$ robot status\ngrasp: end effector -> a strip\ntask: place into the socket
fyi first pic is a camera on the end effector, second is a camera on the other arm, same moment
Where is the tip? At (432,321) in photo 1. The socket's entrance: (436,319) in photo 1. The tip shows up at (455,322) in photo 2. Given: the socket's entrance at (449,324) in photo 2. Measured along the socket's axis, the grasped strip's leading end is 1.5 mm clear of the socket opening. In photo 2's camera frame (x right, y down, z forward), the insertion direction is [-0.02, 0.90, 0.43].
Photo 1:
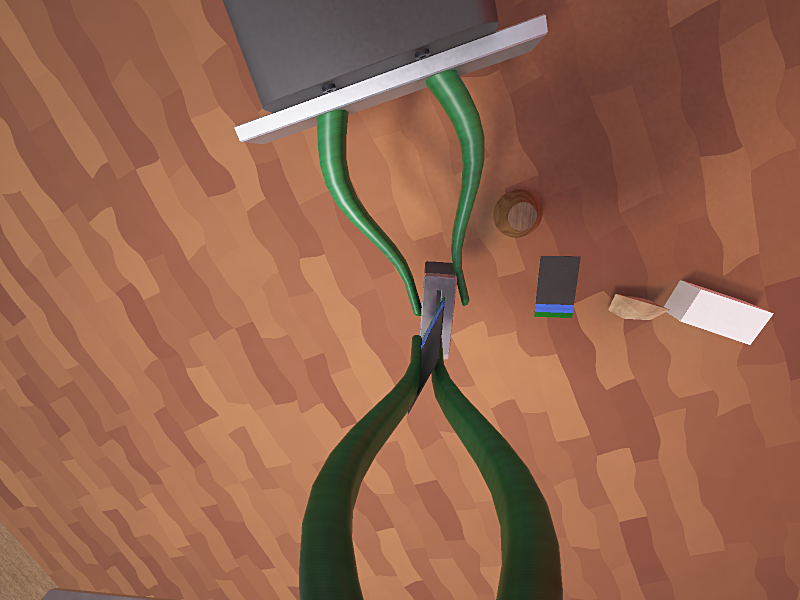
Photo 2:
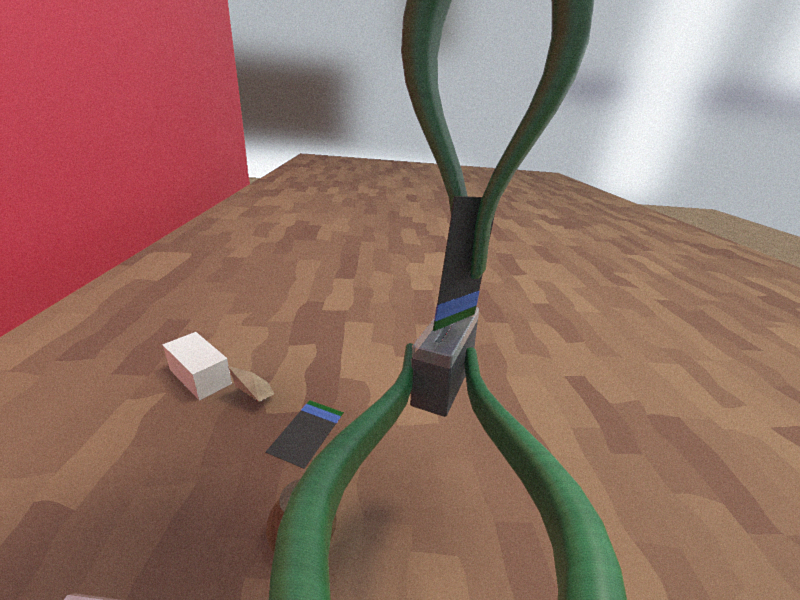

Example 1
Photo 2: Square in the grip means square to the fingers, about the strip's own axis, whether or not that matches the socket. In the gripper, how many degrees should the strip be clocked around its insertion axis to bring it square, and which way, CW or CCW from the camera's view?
19° CCW
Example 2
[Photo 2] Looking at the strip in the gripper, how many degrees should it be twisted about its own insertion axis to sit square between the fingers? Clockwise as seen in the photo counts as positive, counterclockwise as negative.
-19°
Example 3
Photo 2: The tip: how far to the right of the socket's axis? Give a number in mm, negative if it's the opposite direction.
2.1
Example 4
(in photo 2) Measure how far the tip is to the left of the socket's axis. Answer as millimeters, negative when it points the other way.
-2.1
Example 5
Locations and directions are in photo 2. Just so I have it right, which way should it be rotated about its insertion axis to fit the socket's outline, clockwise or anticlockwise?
Anticlockwise
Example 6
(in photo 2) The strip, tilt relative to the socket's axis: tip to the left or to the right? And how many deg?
Left, 5 degrees
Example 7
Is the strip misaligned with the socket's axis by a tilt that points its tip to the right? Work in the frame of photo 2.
No
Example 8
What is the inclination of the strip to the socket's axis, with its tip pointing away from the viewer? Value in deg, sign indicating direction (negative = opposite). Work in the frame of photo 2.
-4
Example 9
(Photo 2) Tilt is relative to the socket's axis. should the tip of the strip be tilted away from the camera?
yes
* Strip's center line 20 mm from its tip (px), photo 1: (428,345)
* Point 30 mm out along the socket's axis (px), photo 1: (437,352)
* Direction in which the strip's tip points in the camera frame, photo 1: [0.15, -0.43, 0.89]
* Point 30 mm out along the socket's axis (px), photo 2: (455,247)
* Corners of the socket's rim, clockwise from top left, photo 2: (456,309), (461,310), (439,342), (434,341)
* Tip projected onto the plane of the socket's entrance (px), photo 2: (454,325)
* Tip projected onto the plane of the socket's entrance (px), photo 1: (432,319)
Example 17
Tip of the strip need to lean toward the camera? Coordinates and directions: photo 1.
No
